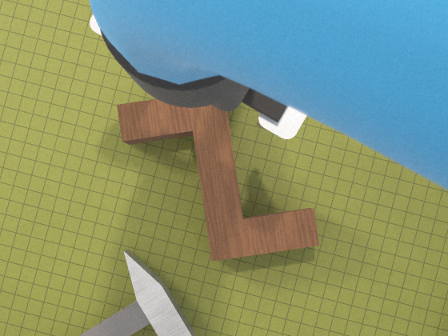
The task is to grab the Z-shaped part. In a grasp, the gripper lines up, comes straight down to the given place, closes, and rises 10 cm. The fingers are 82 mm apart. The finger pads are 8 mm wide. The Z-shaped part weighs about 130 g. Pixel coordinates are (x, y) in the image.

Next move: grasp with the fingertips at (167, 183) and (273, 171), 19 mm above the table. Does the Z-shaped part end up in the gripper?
Yes
